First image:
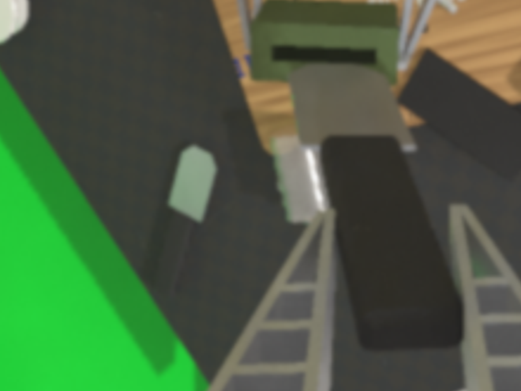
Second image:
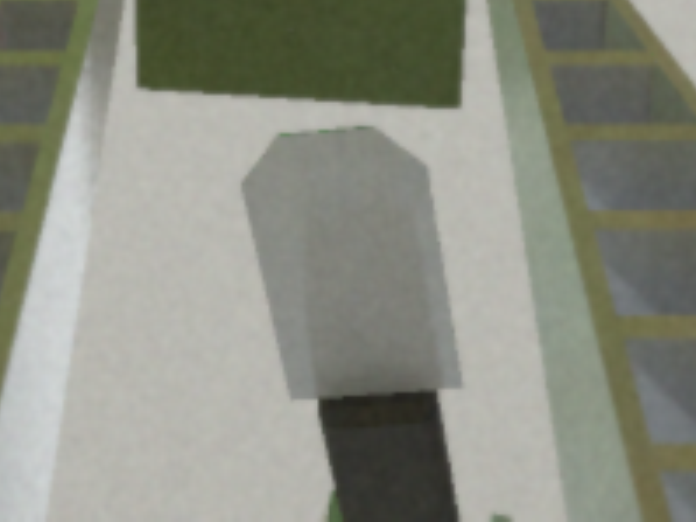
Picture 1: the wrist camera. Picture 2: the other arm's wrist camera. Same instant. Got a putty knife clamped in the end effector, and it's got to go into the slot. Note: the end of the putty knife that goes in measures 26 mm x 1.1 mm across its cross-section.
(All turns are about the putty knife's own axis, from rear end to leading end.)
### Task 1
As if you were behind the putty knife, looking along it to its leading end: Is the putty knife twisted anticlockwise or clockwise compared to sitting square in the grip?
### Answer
clockwise

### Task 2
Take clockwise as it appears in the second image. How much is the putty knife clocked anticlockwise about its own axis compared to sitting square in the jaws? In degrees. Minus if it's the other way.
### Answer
6

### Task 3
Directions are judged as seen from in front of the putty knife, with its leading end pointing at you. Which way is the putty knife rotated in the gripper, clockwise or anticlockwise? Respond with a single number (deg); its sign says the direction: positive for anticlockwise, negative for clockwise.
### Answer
6

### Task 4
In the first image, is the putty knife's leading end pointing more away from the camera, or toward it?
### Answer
away

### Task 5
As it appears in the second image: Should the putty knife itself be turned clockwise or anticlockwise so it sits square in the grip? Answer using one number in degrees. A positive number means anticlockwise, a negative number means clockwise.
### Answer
-6
